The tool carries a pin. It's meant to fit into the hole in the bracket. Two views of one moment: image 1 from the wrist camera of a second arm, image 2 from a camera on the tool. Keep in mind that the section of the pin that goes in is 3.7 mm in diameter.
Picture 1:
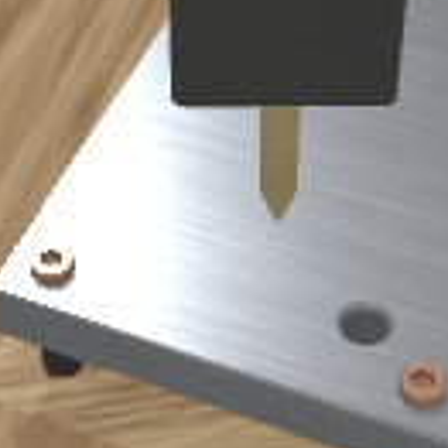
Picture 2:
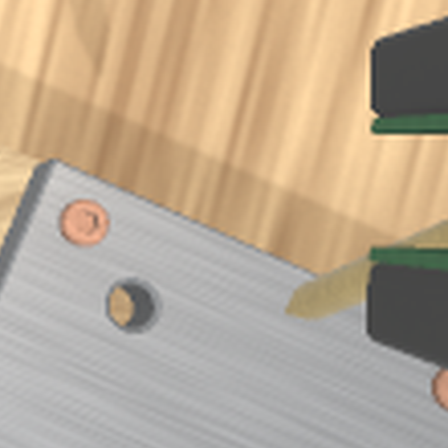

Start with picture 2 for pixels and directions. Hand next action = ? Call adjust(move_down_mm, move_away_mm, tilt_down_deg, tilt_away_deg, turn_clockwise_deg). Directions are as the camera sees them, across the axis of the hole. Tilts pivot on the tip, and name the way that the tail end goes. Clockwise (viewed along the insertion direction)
adjust(-1.7, -9.6, 9, -1, 0)
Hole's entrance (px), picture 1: (365, 323)
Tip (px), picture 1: (277, 219)
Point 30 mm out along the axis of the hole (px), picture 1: (383, 125)
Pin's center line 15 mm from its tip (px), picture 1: (280, 132)
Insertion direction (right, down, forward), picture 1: [0.03, 0.66, 0.75]
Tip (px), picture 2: (286, 312)
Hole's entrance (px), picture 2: (133, 305)
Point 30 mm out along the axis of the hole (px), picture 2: (245, 296)
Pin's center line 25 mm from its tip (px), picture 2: (415, 258)
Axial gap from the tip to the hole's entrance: 15.8 mm
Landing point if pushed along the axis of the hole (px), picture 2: (223, 315)
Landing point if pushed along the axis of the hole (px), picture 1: (274, 317)
